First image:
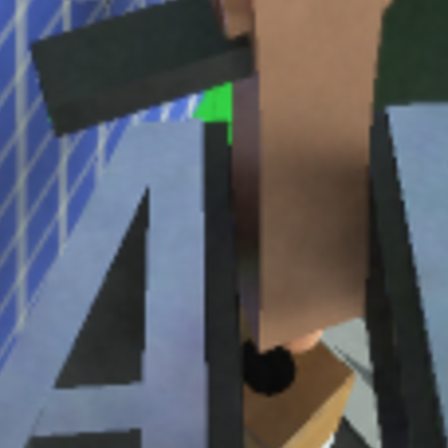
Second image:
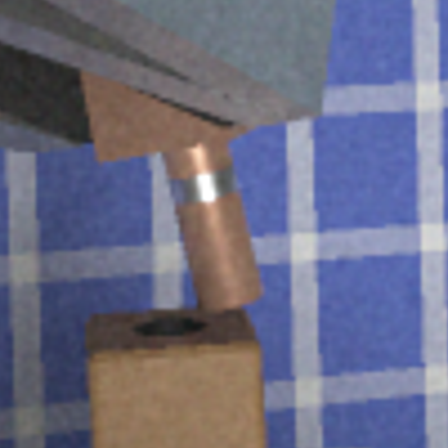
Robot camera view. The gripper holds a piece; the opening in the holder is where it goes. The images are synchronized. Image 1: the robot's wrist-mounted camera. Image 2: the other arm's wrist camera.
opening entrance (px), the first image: (268, 368)
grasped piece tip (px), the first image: (297, 327)
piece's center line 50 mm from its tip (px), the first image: (301, 30)
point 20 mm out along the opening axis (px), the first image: (305, 243)
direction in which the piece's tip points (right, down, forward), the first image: [-0.03, 0.56, 0.83]
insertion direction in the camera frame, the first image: [-0.16, 0.65, 0.74]
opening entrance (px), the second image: (170, 327)
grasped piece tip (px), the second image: (231, 301)
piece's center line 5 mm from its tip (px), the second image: (210, 213)
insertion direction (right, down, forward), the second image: [0.06, 1.00, 0.08]
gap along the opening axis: 1 mm
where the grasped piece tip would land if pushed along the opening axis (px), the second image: (232, 321)
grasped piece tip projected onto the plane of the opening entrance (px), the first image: (295, 334)

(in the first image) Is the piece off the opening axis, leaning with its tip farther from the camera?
yes

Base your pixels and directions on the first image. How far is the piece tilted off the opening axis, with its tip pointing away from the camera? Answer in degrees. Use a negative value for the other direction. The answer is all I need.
9

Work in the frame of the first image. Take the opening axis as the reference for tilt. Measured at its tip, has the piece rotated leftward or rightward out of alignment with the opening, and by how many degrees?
Rightward, 5°

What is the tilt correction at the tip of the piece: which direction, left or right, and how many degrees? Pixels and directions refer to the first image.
Left, 5°

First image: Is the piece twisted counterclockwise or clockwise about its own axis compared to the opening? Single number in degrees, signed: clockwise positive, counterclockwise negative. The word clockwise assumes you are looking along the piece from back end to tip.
29

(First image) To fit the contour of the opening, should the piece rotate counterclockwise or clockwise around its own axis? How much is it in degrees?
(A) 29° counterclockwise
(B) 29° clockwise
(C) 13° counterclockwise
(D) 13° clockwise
A

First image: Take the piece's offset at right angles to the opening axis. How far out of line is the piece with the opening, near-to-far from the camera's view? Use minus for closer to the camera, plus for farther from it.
+3 mm

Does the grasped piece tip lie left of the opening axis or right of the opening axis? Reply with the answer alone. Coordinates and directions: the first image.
right
